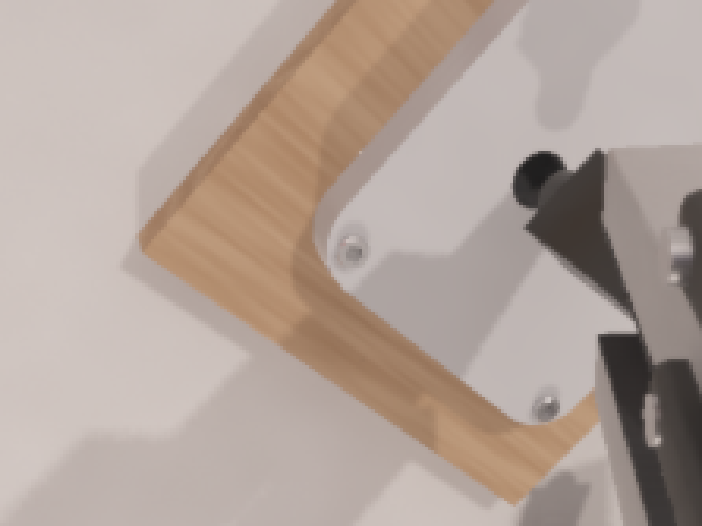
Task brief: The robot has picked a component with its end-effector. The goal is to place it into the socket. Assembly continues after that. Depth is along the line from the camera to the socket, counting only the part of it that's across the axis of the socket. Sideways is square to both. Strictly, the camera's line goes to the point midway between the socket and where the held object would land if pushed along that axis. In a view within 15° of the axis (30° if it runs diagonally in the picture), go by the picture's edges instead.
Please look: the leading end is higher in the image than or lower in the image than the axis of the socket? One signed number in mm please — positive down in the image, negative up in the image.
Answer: -0.4

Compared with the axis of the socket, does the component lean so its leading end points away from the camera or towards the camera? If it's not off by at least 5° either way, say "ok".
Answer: ok

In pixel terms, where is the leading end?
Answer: (562, 195)

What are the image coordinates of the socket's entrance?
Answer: (539, 180)

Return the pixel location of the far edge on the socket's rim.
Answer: (558, 195)

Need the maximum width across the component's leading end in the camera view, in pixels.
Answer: 53 px

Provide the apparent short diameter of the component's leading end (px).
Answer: 42 px

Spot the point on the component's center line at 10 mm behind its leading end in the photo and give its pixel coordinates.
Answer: (593, 220)

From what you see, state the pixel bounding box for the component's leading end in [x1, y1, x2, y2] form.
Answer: [538, 170, 585, 219]

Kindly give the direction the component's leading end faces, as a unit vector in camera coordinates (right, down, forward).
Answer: [-0.36, -0.52, 0.77]

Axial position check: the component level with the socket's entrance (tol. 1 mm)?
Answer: No

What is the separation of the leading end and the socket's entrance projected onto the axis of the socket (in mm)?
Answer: 7.3 mm

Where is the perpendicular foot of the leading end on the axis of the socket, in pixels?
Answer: (560, 197)

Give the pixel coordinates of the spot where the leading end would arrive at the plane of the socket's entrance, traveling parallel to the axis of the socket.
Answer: (541, 178)
